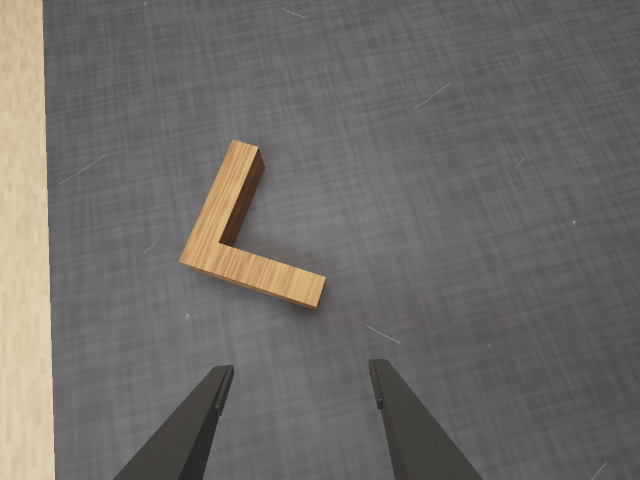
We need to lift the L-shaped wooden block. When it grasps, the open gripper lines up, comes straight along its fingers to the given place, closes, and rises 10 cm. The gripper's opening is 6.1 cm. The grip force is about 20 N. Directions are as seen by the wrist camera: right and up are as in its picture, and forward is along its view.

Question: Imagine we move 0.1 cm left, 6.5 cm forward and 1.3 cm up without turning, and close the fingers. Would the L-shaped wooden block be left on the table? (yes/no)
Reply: yes

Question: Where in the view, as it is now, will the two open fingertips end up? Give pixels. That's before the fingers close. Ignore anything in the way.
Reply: [256, 310] and [351, 306]
